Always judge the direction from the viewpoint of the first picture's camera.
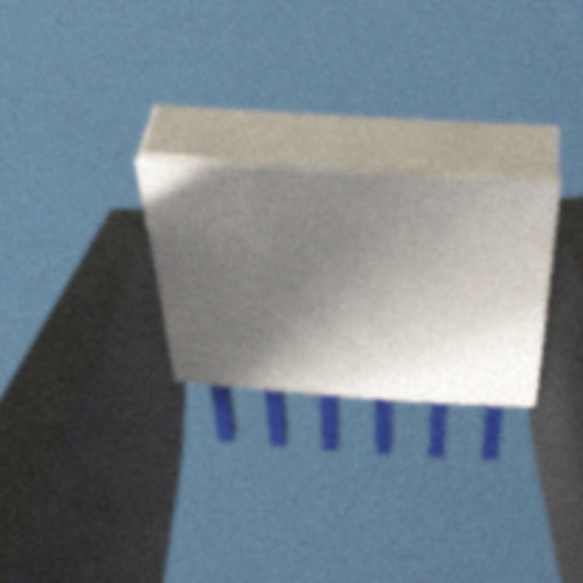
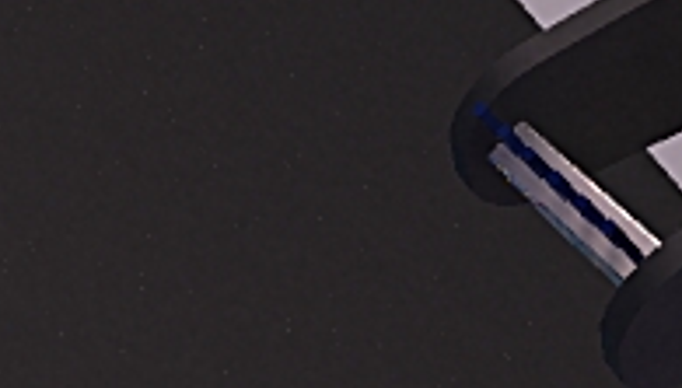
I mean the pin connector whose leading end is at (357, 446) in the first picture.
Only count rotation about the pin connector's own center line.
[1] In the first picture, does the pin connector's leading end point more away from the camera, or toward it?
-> Away
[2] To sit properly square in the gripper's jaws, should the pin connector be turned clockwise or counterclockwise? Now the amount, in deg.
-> 7 deg counterclockwise
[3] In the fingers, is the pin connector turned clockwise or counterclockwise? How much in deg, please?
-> 7 deg clockwise
